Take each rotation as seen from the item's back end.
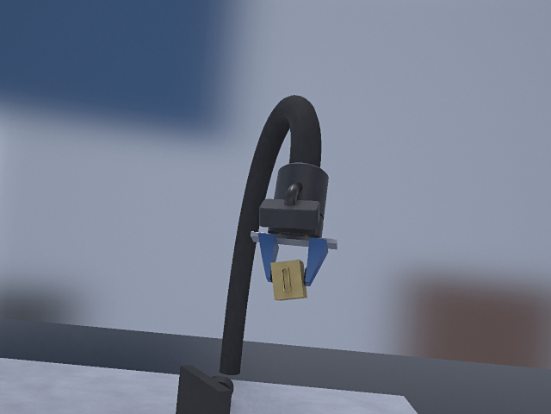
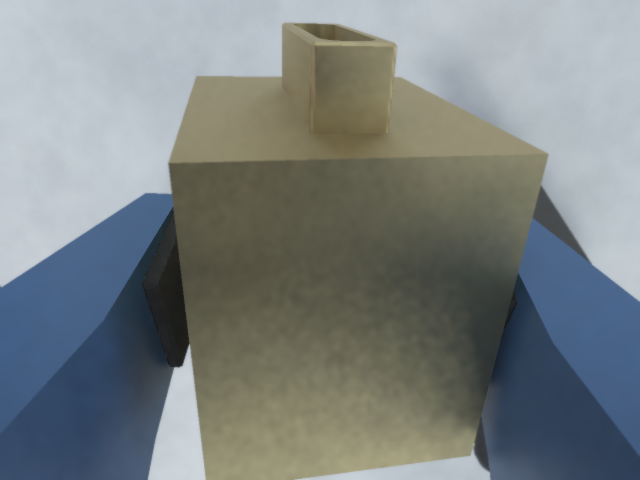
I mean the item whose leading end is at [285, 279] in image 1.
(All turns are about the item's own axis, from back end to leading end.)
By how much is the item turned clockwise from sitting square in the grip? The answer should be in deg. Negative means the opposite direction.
12
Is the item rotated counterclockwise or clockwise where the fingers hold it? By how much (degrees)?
12° clockwise
